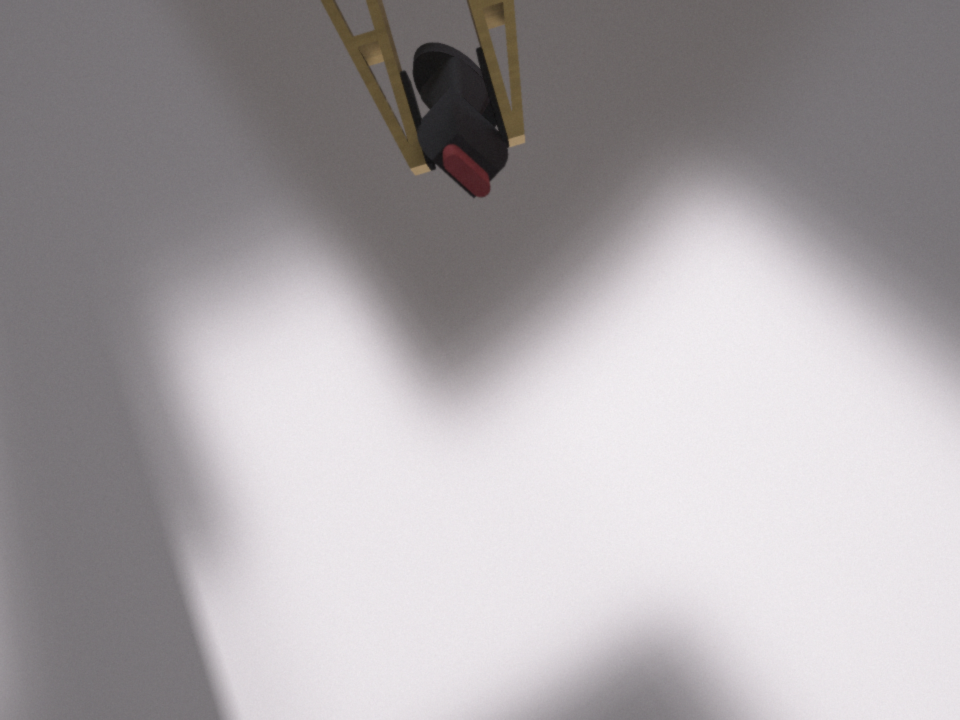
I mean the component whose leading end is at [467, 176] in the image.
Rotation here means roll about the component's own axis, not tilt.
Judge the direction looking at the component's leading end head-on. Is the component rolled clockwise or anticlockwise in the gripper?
Anticlockwise
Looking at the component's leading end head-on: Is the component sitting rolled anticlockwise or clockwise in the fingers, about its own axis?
Anticlockwise
